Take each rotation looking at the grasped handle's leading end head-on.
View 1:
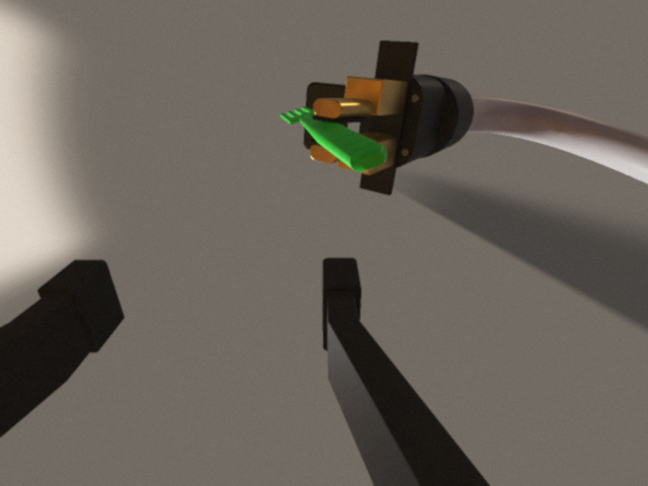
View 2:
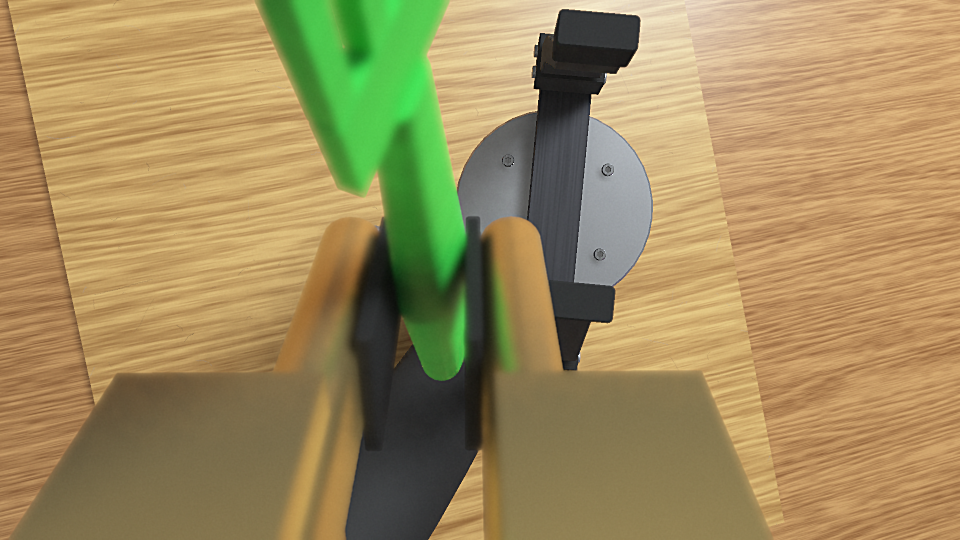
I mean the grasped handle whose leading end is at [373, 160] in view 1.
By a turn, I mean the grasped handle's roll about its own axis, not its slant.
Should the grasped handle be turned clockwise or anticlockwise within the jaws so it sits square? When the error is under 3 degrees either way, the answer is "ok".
Clockwise

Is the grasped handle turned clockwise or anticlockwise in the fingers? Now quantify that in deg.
20 degrees anticlockwise
